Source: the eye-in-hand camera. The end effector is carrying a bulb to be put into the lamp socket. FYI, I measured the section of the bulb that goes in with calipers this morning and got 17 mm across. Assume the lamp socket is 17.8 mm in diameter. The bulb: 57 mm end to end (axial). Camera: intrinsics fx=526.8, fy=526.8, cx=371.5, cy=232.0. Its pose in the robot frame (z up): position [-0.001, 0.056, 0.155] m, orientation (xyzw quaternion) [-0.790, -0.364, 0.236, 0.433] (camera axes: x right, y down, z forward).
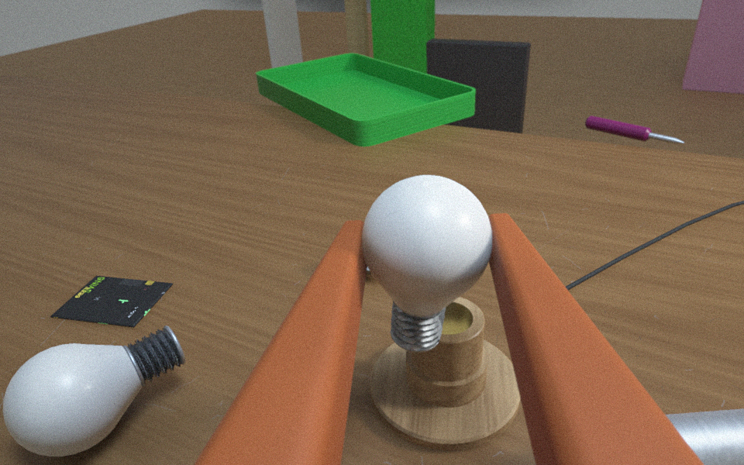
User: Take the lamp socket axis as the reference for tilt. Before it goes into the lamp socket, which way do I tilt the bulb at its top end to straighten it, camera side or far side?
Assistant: Far side
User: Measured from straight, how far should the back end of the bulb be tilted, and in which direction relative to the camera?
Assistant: 4°, away from the camera
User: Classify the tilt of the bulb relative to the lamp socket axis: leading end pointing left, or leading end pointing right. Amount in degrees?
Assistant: 6° left
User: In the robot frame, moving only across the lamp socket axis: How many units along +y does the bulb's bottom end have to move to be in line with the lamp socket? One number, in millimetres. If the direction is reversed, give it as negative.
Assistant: 15.6
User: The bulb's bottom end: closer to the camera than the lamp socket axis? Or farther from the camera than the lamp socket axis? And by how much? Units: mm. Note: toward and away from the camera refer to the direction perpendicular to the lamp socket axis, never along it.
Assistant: 11.4 mm closer
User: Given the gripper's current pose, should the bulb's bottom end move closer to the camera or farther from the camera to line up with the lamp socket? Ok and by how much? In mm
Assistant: 11.4 mm farther
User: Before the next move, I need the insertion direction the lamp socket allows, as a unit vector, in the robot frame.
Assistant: [0.00, 0.00, -1.00]
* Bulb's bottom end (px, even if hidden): (415,334)
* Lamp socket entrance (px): (447,317)
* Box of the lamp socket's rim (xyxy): [421, 301, 473, 334]
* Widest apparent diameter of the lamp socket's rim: 51 px
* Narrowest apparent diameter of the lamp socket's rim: 33 px
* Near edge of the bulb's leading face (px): (414,352)
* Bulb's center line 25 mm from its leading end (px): (422,276)
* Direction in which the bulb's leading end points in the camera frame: [-0.03, 0.81, 0.58]
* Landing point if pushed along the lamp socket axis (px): (415,339)
